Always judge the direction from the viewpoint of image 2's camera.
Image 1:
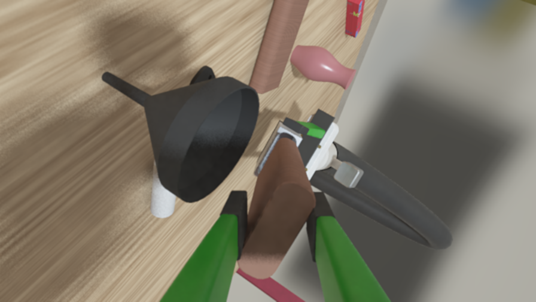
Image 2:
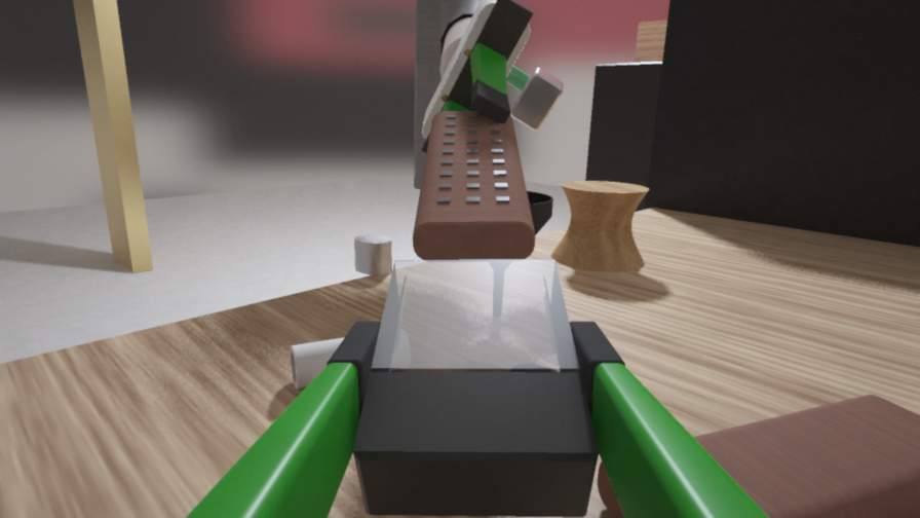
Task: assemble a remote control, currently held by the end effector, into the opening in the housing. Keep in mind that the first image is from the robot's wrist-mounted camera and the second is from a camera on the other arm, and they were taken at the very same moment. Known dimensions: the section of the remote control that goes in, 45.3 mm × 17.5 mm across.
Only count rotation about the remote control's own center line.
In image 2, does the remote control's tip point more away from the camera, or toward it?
Toward
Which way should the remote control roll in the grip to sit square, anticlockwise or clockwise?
Clockwise
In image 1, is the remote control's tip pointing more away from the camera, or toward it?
Away
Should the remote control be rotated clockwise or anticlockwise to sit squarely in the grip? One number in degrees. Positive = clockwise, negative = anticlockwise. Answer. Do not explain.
29
